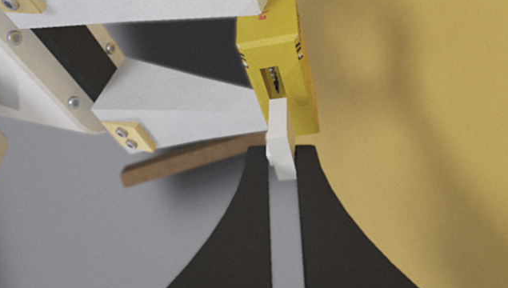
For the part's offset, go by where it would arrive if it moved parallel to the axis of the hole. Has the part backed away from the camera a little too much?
Yes
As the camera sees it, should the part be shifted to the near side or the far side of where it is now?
the near side
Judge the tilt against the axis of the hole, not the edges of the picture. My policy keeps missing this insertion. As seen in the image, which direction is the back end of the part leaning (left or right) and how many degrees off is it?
Left, 3 degrees
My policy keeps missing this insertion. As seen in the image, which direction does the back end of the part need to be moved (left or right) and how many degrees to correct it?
Right, 3 degrees
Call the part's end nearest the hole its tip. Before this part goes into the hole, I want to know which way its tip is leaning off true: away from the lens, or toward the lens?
Away from the lens
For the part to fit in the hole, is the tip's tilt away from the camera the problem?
Yes
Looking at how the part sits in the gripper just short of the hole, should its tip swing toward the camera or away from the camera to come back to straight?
Its tip should swing 8° toward the camera.
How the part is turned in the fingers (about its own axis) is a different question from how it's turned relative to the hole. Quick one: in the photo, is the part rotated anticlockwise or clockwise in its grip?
It's rotated anticlockwise in its grip.
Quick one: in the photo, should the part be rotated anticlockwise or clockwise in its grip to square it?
It should be rotated clockwise in its grip.
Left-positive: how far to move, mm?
1.8 mm
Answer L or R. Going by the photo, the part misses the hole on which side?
R
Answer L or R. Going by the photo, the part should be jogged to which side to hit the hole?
L
